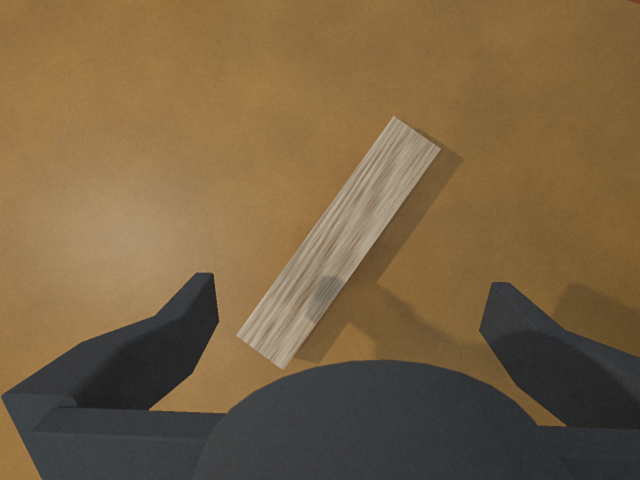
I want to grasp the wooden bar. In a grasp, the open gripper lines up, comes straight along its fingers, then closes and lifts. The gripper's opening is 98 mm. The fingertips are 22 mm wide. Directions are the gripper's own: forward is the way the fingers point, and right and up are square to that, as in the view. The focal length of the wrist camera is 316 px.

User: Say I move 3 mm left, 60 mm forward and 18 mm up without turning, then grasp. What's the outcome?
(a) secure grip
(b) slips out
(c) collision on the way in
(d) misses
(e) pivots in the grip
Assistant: b

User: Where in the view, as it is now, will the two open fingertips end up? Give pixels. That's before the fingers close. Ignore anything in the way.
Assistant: [244, 204] and [433, 209]

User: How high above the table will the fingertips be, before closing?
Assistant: 22 mm
